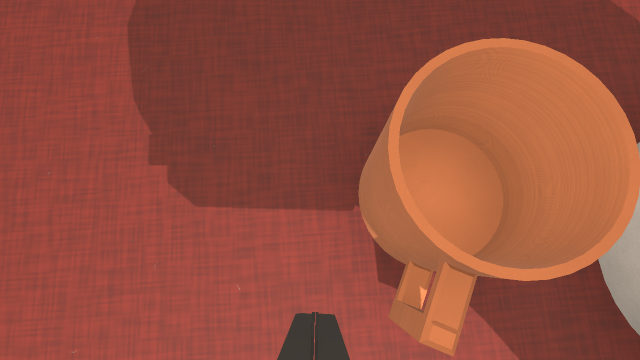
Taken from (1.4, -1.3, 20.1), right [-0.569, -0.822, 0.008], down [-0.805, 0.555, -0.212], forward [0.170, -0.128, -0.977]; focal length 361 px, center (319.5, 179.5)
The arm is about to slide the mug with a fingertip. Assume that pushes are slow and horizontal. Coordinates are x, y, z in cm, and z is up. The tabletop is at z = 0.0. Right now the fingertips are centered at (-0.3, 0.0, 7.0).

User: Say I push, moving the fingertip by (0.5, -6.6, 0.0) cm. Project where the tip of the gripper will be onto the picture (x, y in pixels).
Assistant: (455, 201)

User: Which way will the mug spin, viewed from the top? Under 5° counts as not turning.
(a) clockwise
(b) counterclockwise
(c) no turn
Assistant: c
